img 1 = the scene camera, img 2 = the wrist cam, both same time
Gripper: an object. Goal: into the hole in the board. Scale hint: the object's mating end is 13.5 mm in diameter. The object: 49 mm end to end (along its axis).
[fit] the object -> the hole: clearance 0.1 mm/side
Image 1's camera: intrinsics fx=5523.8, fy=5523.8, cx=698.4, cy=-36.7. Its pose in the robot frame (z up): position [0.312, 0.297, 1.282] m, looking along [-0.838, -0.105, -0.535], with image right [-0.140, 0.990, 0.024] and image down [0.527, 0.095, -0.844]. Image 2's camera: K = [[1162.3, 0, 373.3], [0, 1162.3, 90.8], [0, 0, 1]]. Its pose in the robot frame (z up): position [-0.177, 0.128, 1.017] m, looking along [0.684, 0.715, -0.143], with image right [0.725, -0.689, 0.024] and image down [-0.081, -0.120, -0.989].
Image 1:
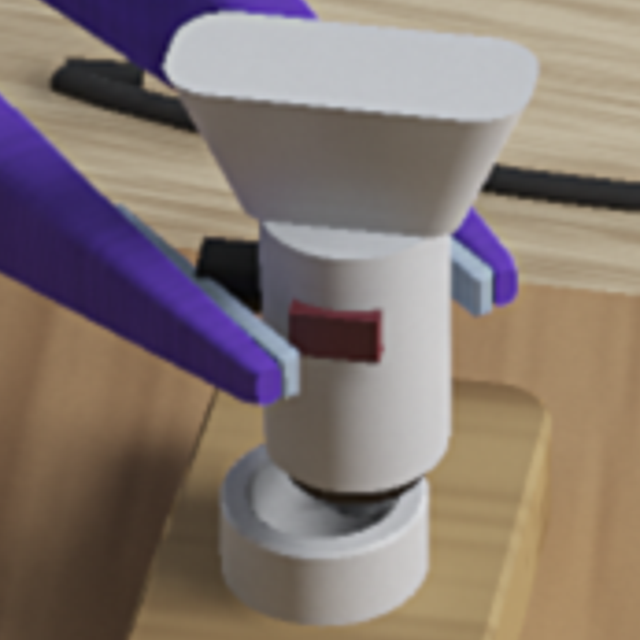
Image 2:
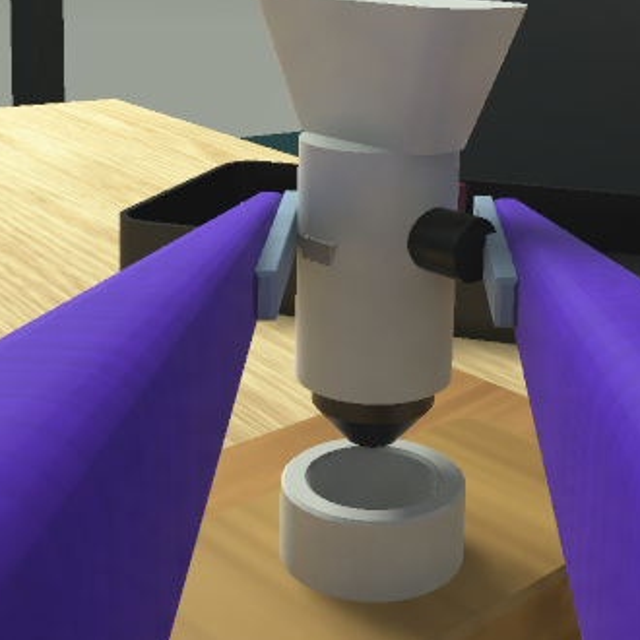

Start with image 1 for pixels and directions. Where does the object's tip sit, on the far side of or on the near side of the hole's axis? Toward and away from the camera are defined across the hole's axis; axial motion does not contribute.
Near side
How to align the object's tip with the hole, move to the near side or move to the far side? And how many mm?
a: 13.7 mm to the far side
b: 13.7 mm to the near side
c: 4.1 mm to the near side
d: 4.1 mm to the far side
d
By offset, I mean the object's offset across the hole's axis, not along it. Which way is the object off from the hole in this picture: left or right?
right
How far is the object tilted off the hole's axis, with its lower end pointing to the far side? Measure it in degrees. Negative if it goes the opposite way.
0
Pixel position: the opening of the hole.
x=323, y=490
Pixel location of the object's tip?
x=356, y=499
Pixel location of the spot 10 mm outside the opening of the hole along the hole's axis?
x=322, y=405
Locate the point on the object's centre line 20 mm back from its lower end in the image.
x=354, y=326
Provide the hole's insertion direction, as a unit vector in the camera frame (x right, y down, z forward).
[-0.02, 0.84, 0.54]
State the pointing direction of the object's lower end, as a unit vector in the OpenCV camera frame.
[-0.02, 0.84, 0.54]
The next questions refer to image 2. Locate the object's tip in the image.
x=371, y=436
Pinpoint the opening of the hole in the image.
x=373, y=475
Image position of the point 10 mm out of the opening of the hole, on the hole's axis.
x=375, y=386
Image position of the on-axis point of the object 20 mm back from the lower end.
x=376, y=262
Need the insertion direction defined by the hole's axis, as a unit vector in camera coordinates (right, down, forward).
[-0.02, 0.99, 0.14]
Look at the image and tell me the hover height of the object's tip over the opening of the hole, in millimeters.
2.0
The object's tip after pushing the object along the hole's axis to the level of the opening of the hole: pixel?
x=371, y=454
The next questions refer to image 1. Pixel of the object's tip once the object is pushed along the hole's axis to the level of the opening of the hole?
x=357, y=516
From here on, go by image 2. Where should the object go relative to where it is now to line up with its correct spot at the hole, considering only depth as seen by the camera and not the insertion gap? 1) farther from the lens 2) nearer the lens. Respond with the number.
2
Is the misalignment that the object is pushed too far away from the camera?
Yes
